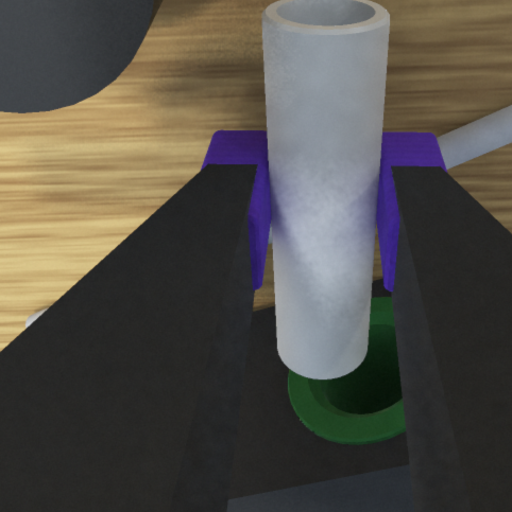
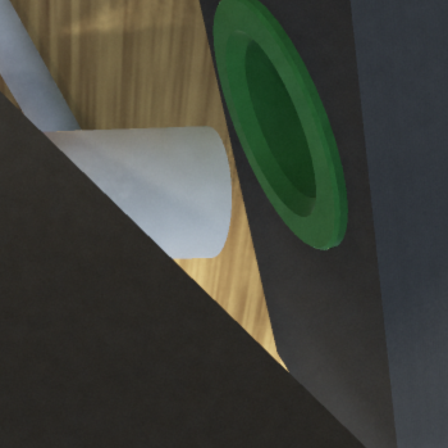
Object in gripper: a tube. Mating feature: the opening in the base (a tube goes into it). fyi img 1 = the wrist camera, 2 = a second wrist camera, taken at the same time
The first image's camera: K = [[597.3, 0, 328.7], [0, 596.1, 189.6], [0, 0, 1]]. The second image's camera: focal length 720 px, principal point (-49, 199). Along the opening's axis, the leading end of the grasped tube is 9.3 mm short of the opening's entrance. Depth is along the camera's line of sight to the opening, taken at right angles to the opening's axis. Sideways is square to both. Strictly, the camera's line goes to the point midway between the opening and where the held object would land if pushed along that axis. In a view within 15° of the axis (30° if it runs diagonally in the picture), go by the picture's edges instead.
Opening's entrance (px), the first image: (366, 360)
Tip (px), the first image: (322, 343)
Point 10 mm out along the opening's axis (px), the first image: (350, 328)
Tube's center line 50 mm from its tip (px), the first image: (325, 101)
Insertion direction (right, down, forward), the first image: [0.33, 0.77, 0.55]
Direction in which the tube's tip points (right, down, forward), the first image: [-0.01, 0.84, 0.54]
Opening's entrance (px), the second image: (267, 124)
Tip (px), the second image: (207, 191)
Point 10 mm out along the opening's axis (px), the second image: (189, 152)
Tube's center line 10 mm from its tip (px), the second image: (131, 194)
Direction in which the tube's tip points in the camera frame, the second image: [1.00, -0.03, -0.02]
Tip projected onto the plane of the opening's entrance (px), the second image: (278, 166)
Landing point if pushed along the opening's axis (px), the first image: (338, 372)
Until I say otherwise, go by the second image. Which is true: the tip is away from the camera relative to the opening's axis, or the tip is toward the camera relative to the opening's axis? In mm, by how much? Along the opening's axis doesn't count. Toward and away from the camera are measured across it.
Away, 2 mm
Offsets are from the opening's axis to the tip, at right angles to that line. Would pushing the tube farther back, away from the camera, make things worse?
Yes
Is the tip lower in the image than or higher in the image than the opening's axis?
Lower
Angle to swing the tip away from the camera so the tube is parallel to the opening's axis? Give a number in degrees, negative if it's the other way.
-9.4
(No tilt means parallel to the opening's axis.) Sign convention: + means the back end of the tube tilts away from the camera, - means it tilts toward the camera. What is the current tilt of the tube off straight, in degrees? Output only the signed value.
-9.4
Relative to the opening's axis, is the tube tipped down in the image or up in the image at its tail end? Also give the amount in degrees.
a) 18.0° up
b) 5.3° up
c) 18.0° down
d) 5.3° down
a
